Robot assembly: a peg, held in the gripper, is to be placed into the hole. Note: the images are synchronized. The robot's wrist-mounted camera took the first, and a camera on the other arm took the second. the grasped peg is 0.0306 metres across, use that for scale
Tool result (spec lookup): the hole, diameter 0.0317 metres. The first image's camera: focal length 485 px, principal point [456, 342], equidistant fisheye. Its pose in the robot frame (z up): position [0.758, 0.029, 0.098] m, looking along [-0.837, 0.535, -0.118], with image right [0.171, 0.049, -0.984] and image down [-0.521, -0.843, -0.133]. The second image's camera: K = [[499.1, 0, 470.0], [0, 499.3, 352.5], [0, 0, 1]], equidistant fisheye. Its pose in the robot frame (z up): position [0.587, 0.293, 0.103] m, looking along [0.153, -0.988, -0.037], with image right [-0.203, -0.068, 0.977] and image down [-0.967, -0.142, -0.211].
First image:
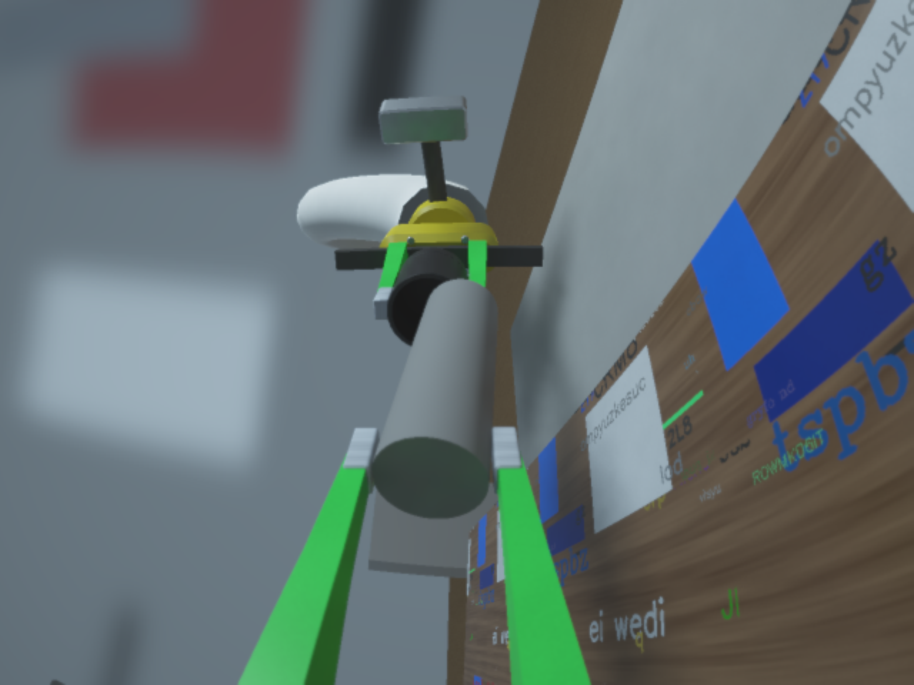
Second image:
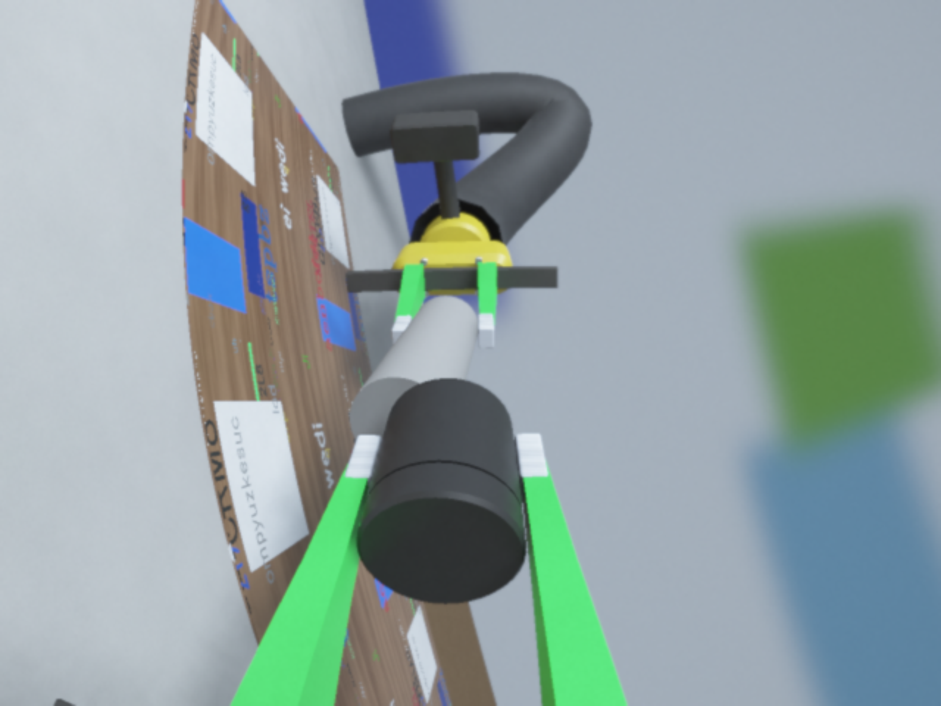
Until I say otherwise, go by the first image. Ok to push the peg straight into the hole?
Not yet. Swing the peg's back end 4° to the right and 6° nearer to the camera, pivoting on its tip. Move the peg 14 mm to the left and 3 mm further from the camera. Then push it straight in.
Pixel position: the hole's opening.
[428, 313]
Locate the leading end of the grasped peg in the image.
[462, 312]
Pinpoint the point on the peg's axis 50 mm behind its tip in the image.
[449, 377]
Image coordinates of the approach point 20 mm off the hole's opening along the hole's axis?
[424, 331]
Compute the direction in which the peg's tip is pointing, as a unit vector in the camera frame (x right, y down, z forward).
[0.09, -0.49, 0.86]
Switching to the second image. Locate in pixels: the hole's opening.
[449, 433]
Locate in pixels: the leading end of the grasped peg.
[399, 425]
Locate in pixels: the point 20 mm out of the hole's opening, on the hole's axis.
[452, 398]
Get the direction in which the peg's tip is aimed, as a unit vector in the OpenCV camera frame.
[-0.09, 0.34, -0.94]
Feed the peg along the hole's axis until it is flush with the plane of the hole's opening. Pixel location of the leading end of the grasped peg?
[398, 430]
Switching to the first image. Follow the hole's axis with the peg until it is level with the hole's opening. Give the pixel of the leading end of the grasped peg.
[462, 310]
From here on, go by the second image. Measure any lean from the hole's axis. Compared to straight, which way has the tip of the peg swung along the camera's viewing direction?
Toward the camera
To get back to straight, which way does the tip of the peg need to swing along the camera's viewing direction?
Away from the camera
